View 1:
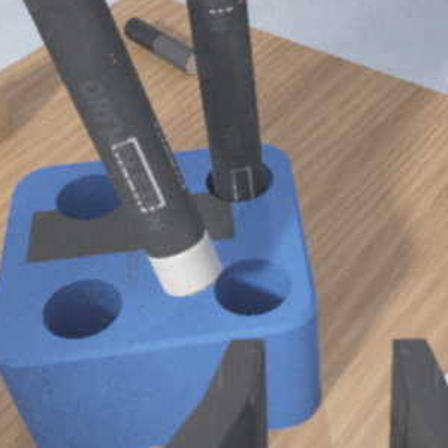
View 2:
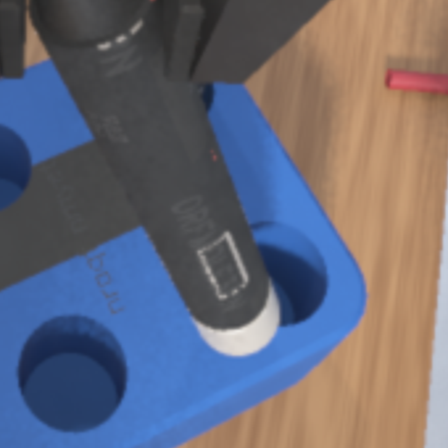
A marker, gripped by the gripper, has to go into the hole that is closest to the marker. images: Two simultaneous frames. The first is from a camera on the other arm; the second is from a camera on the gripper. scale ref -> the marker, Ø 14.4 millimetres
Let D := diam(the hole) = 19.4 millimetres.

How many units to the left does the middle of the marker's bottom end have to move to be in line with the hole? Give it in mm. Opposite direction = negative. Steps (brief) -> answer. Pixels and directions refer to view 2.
Bottom at (237, 314), hole at (275, 271)
Gap along the axis ≈ 10.7 mm
Pushed straight in, it lands at (228, 330)
Its miss has a component of 53.9 px to the left
Scale that way ≈ 5.45 px/mm
Offset = 53.9 / 5.45 = 9.9 mm
=> -9.9
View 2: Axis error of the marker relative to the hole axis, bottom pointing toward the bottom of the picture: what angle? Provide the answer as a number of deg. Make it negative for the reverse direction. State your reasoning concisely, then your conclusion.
Bottom at (237, 314)
50 mm back along its center line: (170, 168)
If it were straight, that would be at (300, 210)
The difference has a component of 51.7 px toward the top of the picture
At about 7.37 px/mm, that's 51.7 / 7.37 = 7.0 mm
Its upper end leans asin(7.0 / 50) = 8° that way, so its bottom points toward the bottom of the picture
=> 8
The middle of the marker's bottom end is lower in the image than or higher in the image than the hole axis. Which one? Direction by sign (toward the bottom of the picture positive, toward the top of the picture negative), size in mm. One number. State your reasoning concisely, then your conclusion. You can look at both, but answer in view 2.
Bottom at (237, 314), hole at (275, 271)
Gap along the axis ≈ 10.7 mm
Pushed straight in, it lands at (228, 330)
Its miss has a component of 58.6 px toward the bottom of the picture
Scale that way ≈ 5.66 px/mm
Offset = 58.6 / 5.66 = 10.4 mm
=> 10.4
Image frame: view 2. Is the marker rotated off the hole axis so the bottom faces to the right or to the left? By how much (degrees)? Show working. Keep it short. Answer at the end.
Bottom at (237, 314)
50 mm back along its center line: (170, 168)
If it were straight, that would be at (300, 210)
The difference has a component of 119.6 px to the left
At about 7.6 px/mm, that's 119.6 / 7.6 = 15.7 mm
Its upper end leans asin(15.7 / 50) = 18° that way, so its bottom points to the right
=> right, 18°
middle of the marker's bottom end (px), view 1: (194, 279)
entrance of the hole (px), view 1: (252, 286)
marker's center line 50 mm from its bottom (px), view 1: (104, 85)
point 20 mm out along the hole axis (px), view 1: (245, 228)
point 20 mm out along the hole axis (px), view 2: (298, 236)
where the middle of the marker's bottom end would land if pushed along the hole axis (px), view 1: (200, 309)
